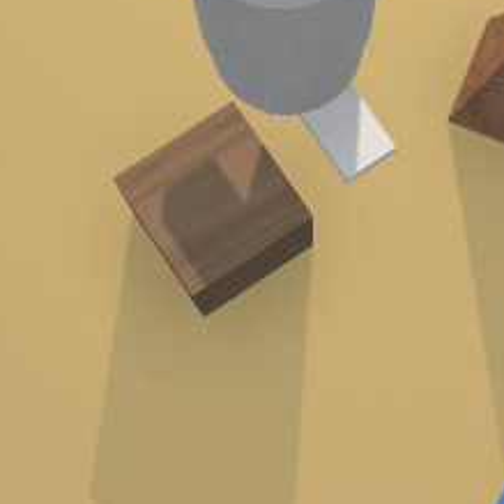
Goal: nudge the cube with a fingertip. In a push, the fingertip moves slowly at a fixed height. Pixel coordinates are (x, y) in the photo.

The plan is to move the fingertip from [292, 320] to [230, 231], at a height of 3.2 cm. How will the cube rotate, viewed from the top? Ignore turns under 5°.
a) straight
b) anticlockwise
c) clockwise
a
